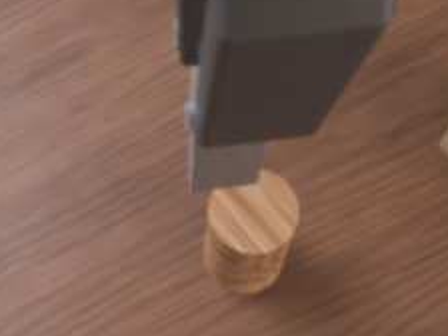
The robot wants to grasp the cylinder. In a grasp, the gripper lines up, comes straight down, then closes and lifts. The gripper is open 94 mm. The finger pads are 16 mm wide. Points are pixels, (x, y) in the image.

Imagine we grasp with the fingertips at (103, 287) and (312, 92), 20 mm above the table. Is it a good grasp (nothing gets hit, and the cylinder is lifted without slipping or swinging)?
No.
